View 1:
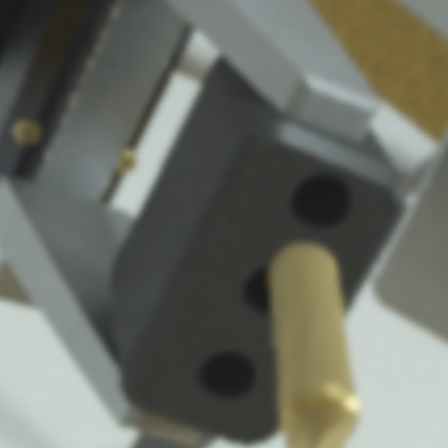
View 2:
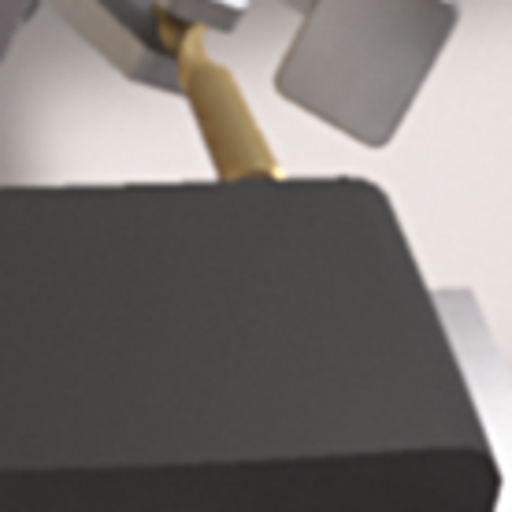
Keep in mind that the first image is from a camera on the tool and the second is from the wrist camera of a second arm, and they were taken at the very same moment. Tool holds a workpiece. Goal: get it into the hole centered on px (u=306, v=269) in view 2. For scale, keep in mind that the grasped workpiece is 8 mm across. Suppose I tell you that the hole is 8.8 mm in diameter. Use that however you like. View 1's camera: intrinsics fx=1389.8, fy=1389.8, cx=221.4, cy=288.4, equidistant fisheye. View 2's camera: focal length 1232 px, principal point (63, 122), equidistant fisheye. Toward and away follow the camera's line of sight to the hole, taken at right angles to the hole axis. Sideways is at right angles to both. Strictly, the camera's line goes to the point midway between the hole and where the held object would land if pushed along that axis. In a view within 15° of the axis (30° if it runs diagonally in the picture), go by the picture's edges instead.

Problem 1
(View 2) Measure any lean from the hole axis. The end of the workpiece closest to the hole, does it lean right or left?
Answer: It leans right.

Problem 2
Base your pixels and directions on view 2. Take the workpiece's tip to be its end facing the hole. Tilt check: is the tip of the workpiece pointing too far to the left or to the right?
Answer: right

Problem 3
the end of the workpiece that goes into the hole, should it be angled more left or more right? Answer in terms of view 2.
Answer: left

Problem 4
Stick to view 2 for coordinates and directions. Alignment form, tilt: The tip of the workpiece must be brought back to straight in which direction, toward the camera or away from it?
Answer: The tip must be brought back 4° away from the camera.

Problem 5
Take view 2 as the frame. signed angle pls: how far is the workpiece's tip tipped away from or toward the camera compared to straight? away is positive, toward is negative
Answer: -4°

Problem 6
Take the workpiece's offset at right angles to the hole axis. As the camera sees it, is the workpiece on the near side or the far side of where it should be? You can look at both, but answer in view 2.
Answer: the far side

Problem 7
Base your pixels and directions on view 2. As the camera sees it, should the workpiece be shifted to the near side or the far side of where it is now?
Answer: the near side

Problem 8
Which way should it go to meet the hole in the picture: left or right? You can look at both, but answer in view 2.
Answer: Right
